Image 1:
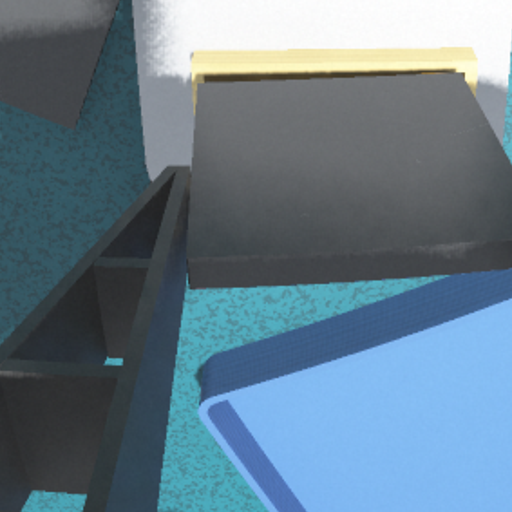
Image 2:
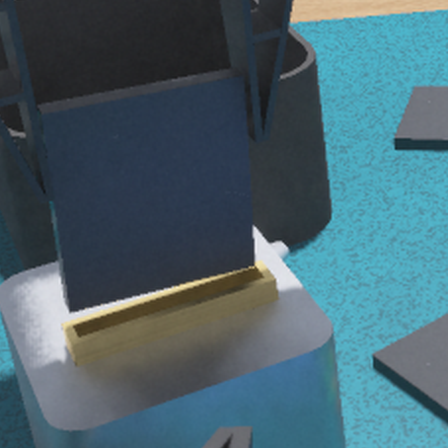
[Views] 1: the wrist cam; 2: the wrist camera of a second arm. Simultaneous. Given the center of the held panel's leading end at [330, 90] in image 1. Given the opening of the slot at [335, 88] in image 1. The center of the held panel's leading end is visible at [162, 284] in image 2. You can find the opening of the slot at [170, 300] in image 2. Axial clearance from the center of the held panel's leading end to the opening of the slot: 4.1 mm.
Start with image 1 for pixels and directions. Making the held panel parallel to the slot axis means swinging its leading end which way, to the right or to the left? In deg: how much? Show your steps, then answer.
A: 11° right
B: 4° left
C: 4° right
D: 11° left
Leading end at [330, 90]
50 mm back along its center line: [372, 264]
If it were straight, that would be at [344, 264]
The difference has a component of 27.9 px to the right
At about 8.14 px/mm, that's 27.9 / 8.14 = 3.4 mm
Its rear end leans asin(3.4 / 50) = 4° that way, so its leading end points to the left
So: C
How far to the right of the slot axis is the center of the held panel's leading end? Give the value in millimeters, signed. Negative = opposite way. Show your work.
Leading end at [330, 90], slot at [335, 88]
Gap along the axis ≈ 4.1 mm
Pushed straight in, it lands at [330, 80]
Its miss has a component of 4.4 px to the left
Scale that way ≈ 5.72 px/mm
Offset = 4.4 / 5.72 = 0.8 mm
So: -0.8
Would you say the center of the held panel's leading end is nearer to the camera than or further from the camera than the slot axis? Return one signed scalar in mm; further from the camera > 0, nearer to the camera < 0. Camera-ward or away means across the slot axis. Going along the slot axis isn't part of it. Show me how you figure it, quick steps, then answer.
Image 1: leading end at [330, 90], slot at [335, 88]
Image 2: leading end at [162, 284], slot at [170, 300]
Let g be the gap along the axis, d the offset away from image 1's camera, and s the offset to the right in image 1
s ≈ -0.8 mm
In image 1 it looks 0.3 mm out along the axis: 0.43 g + 0.9 d = 0.3
In image 2 it looks 4.1 mm out along the axis: 0.83 g - 0.53 d + 0.16 s = 4.1
Solving: g = 4.1 mm, d = -1.6 mm
So: -1.6
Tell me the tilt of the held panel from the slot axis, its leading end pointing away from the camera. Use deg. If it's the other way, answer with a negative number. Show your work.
If it were straight, the held panel would be seen about 26° from end-on
It's seen about 26° from end-on
Its rear end leans 26 - 26 = 0°
So: 0
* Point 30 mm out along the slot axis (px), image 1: [342, 175]
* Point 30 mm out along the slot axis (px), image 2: [150, 191]
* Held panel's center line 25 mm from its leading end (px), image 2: [152, 191]
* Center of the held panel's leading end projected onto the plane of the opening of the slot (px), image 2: [165, 298]
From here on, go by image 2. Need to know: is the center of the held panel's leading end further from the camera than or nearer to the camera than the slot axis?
Further
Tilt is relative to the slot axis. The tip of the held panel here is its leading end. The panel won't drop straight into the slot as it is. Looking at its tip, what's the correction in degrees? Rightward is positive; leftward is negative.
+4°
